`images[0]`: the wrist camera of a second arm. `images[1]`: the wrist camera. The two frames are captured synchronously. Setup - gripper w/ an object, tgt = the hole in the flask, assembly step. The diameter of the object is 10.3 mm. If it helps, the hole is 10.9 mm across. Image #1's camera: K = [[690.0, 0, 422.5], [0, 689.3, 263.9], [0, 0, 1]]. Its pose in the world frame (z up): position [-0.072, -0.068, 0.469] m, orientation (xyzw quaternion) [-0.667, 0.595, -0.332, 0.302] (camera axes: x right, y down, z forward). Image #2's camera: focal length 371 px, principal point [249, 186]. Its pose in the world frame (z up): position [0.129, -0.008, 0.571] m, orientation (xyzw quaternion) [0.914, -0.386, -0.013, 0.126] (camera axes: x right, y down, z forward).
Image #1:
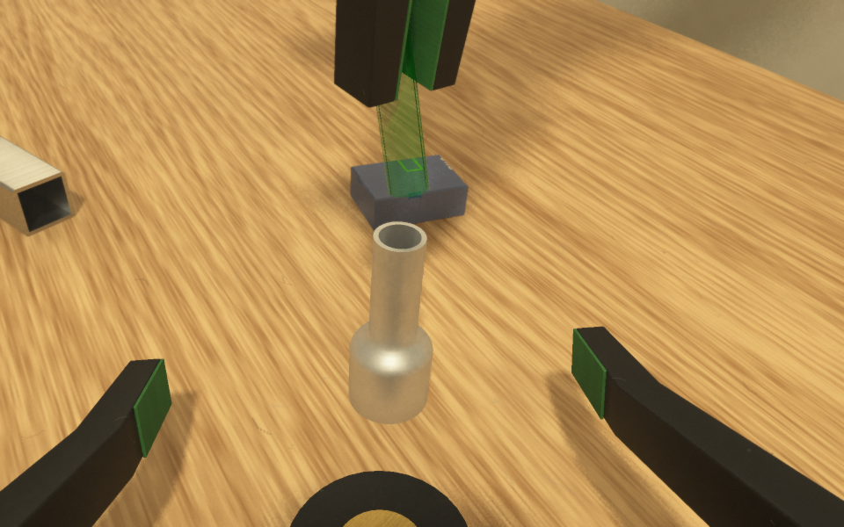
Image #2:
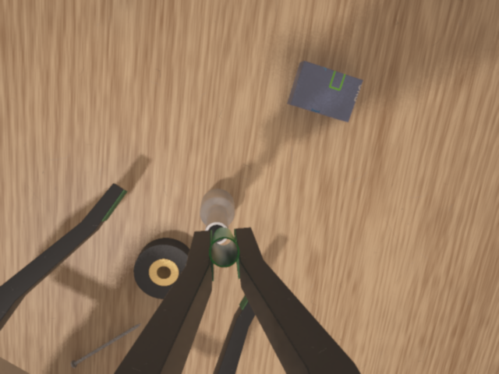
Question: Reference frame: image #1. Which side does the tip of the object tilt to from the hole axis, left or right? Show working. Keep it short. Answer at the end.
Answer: Tip at [408, 190]
10 mm back along its center line: [403, 151]
If it were straight, that would be at [411, 154]
The difference has a component of 8.4 px left
At about 4.17 px/mm, that's 8.4 / 4.17 = 2.0 mm
Its rear end leans asin(2.0 / 10) = 12° that way, so its tip points right
Final answer: right
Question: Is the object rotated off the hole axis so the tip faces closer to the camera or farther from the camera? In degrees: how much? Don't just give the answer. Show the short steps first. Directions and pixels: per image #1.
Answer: If it were straight, the object would be seen about 59° from end-on
It's seen about 73° from end-on
Its rear end leans 73 - 59 = 14° farther from the camera, so its tip points closer to the camera
Final answer: 14° closer
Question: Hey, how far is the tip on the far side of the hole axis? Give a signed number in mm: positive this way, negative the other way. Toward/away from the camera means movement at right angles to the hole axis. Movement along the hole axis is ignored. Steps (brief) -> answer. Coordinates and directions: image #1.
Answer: Image #1: tip at [408, 190], hole at [400, 236]
Image #2: tip at [223, 236], hole at [216, 233]
Let g be the gap along the axis, d the offset away from image #1's camera, and s the offset to the right in image #1
s ≈ 1.3 mm
In image #1 it looks 11.5 mm out along the axis: 0.82 g + 0.57 d = 11.5
In image #2 it looks 1.7 mm out along the axis: 0.36 g - 0.73 d + 0.59 s = 1.7
Solving: g = 11.1 mm, d = 4.2 mm
Final answer: 4.2
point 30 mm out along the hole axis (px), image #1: [408, 127]
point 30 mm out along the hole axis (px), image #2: [216, 255]
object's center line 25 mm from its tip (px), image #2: [223, 240]
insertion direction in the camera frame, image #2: [-0.07, -0.24, 0.97]
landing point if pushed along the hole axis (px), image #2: [223, 229]
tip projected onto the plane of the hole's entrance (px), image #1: [405, 227]
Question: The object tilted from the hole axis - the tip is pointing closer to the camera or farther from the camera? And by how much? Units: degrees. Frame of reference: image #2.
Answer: 18° farther
